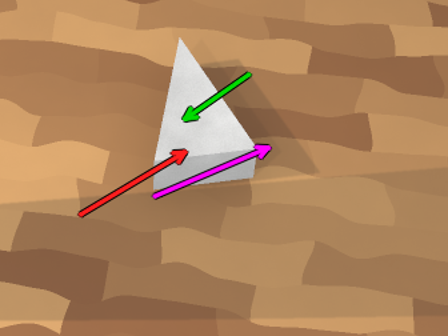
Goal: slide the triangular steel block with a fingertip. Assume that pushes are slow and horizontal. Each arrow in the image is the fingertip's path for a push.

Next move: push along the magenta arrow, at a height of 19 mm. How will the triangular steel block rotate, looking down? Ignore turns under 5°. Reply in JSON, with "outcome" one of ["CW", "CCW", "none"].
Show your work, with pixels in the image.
The push goes from [154, 196] to [268, 147].
In the image, it goes mostly right.
The center of mass is at [195, 128]. Projected to the push's height, it's at [196, 123].
The push's line passes below the center of mass.
Pushing right, below the center of mass, turns it counterclockwise.
Answer: {"outcome": "CCW"}
